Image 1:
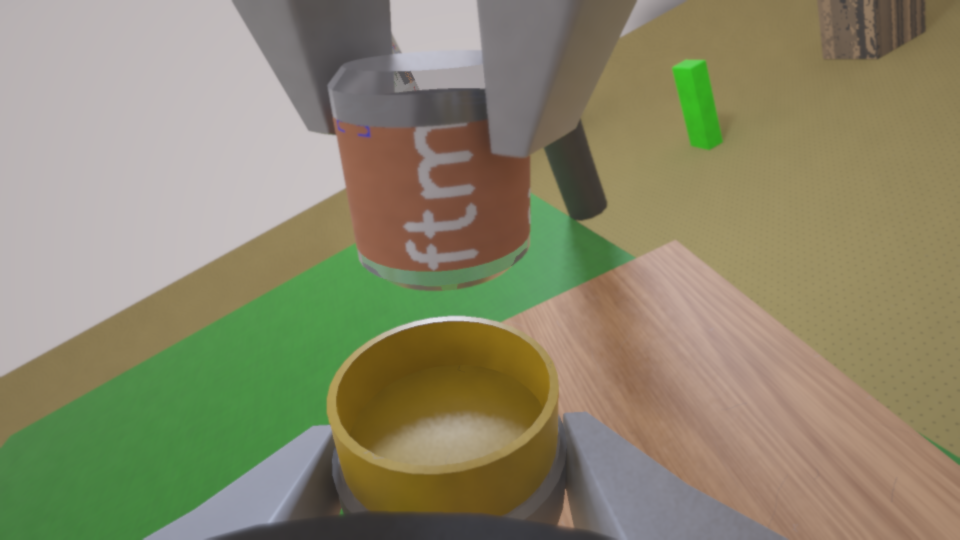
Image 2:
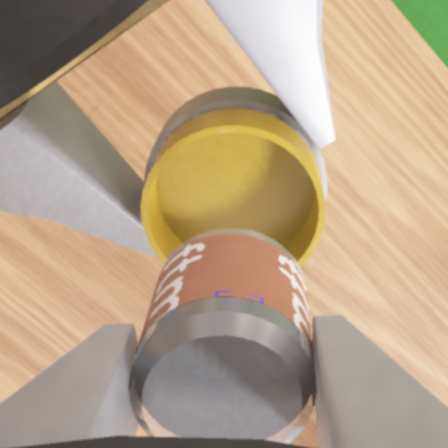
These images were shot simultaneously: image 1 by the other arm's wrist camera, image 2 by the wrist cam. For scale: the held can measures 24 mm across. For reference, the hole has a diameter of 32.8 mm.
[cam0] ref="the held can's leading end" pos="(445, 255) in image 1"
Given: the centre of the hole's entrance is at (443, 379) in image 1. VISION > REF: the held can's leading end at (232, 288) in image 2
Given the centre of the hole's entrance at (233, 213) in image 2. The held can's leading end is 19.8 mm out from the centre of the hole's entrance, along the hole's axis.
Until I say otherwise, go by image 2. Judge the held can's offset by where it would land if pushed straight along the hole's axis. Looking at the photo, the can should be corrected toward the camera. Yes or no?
Yes
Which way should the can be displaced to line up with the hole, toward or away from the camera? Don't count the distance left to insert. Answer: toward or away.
toward
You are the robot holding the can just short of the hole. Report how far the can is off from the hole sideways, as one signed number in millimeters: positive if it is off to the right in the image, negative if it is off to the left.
+0.8 mm
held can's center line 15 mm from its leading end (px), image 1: (436, 151)
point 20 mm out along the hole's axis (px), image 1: (431, 266)
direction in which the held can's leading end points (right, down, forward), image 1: [0.05, 0.88, 0.48]
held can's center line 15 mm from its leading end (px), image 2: (227, 346)
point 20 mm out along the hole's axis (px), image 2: (228, 267)
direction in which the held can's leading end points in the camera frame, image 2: [-0.03, -0.31, 0.95]
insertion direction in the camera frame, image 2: [-0.04, -0.31, 0.95]
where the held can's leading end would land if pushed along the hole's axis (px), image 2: (236, 231)
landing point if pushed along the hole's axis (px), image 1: (456, 364)
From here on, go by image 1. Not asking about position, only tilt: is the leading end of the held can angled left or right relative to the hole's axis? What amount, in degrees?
0 degrees
